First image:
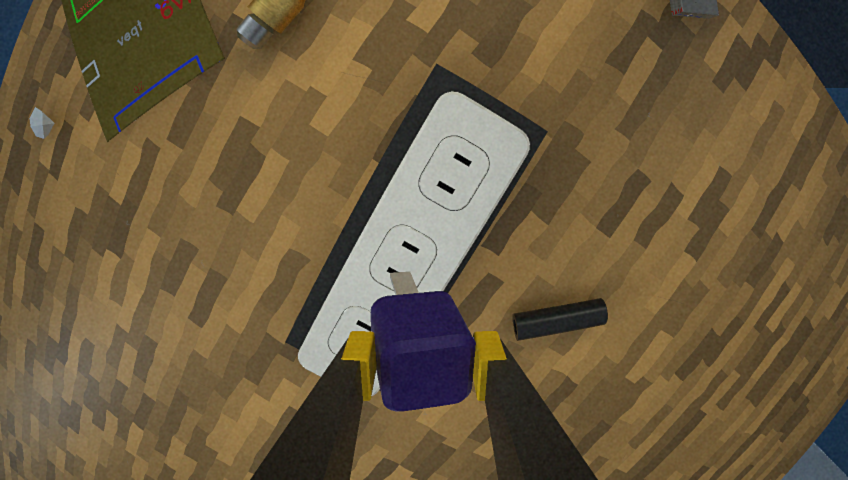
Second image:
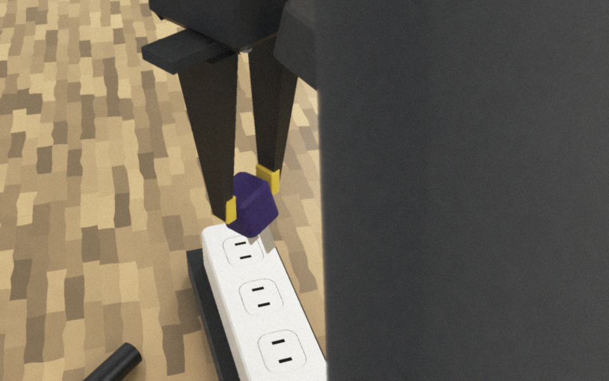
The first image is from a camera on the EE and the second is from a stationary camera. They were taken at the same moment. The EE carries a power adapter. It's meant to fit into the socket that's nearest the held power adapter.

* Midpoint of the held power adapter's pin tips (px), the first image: [400, 291]
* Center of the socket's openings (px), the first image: [402, 260]
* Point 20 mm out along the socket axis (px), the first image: [400, 277]
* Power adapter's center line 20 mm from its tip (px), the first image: [412, 327]
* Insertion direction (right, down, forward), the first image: [0.00, -0.26, 0.97]
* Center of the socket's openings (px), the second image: [260, 296]
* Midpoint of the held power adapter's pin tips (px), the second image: [262, 245]
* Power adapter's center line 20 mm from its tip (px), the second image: [252, 219]
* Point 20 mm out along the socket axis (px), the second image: [260, 271]
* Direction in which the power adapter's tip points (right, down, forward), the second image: [0.23, 0.73, 0.64]
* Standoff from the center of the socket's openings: 41.8 mm
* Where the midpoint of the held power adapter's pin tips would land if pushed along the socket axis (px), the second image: [263, 300]
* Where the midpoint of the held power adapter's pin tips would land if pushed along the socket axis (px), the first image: [405, 253]
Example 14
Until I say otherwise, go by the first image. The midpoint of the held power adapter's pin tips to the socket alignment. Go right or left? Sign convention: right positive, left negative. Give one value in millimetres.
-0.6
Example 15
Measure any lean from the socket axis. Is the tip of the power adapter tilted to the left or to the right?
The tip is tilted to the left.
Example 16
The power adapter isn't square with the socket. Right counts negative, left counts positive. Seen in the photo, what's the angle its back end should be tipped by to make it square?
13.5°
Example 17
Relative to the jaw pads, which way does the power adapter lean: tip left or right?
Left
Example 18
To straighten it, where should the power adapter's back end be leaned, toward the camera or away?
It should be leaned toward the camera.
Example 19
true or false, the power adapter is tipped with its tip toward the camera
true
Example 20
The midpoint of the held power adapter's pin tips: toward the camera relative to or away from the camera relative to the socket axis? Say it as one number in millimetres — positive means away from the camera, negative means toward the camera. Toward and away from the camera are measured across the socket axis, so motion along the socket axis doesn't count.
-3.2
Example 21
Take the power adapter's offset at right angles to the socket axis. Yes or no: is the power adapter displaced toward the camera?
Yes
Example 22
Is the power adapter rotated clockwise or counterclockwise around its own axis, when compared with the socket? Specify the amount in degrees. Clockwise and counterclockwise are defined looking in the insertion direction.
29.9 degrees counterclockwise
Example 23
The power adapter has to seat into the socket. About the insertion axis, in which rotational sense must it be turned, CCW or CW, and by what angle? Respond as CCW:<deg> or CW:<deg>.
CW:29.9
